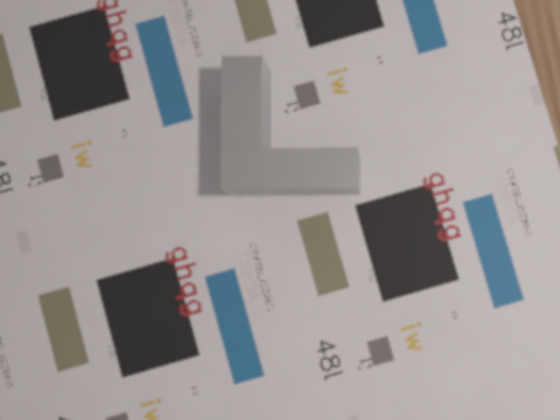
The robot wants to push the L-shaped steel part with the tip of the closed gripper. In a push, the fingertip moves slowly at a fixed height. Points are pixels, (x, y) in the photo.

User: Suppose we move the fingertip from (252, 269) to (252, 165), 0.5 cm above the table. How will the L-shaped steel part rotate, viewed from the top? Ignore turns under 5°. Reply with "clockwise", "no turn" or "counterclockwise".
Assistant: clockwise

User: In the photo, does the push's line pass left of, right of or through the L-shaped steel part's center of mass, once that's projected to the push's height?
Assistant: Left of it

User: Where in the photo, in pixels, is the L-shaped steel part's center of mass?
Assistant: (274, 146)

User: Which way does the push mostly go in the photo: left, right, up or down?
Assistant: up
